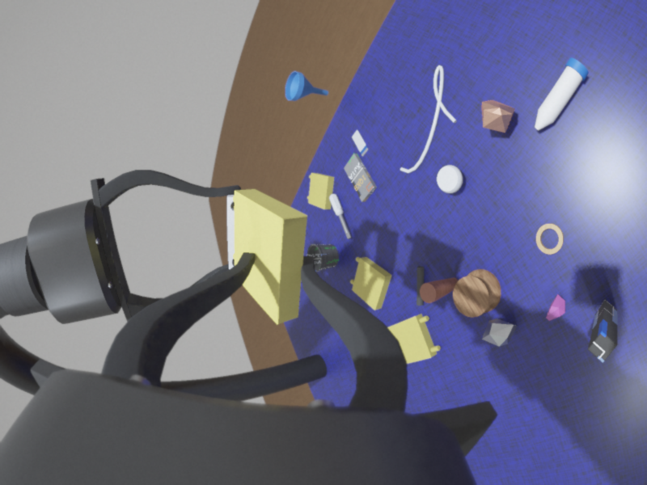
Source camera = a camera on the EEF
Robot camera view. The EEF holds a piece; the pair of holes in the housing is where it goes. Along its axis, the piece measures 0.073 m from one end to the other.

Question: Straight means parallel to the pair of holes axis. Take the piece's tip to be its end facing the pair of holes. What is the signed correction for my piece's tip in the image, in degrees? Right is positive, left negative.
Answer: 19°
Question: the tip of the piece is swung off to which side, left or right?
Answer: left
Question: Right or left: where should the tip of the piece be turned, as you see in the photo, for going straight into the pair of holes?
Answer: right
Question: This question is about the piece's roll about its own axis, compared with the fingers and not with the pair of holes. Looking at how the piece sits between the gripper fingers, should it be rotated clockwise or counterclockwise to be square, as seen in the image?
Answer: Counterclockwise
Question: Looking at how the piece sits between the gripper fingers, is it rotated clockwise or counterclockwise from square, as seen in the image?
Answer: Clockwise
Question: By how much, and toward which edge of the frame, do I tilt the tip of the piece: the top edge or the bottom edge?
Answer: 10° toward the bottom edge
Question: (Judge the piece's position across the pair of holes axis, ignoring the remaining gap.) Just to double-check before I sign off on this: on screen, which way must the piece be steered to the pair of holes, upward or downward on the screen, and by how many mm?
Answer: Downward, 7.3 mm
